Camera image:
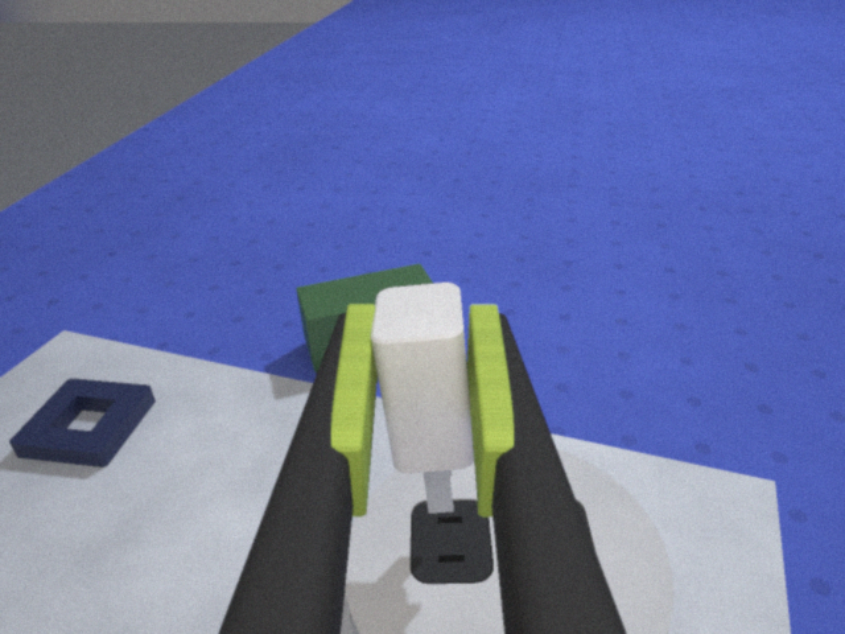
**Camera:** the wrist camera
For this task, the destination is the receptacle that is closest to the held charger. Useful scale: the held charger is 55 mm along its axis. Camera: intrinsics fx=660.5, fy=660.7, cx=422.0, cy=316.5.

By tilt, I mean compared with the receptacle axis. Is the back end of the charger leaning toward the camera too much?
No
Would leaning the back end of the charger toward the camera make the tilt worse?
No
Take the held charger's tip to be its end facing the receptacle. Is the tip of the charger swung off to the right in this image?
Yes.
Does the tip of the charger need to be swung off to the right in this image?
No.
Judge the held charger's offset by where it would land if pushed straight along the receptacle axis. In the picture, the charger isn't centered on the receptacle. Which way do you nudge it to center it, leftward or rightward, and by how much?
Rightward, 2.3 mm
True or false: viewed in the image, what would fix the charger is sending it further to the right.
True
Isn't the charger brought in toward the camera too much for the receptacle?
No
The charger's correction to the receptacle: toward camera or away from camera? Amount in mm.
Toward camera, 0.7 mm.
